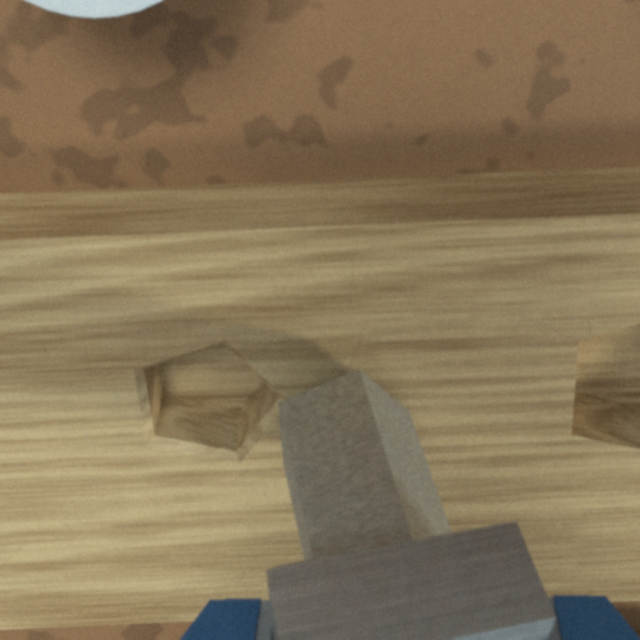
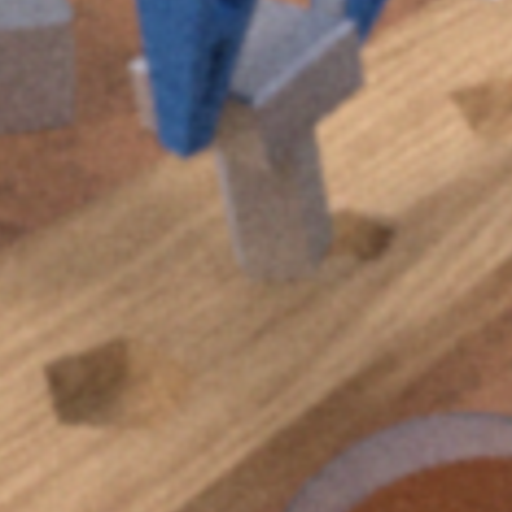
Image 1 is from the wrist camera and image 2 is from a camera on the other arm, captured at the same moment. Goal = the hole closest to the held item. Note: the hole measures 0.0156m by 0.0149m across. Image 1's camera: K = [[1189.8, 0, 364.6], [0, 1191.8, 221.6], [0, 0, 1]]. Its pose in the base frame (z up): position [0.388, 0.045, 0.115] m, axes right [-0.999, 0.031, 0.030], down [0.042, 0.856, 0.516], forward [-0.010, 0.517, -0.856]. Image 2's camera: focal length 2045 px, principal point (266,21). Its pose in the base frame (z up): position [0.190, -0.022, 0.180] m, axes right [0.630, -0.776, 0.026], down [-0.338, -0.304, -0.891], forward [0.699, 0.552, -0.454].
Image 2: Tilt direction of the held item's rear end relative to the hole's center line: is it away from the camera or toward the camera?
Toward
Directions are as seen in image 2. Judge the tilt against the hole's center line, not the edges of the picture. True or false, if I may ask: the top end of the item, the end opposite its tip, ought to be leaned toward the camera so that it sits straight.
False
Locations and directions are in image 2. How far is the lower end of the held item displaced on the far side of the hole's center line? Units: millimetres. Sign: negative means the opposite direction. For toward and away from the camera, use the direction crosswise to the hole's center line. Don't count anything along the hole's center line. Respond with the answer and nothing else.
-12
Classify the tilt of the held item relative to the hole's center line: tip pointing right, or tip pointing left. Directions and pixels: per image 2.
Right
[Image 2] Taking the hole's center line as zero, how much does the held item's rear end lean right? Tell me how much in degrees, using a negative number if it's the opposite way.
-10
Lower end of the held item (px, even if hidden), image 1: (337,420)
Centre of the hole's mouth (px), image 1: (207,405)
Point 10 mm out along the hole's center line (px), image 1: (199,466)
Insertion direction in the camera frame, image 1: [-0.03, -0.52, 0.86]
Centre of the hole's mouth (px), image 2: (345,231)
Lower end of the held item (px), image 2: (283,254)
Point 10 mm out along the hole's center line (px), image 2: (347,175)
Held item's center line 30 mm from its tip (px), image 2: (251,88)
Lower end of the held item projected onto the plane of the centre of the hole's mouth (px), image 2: (282,270)
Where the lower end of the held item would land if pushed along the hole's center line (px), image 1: (337,402)
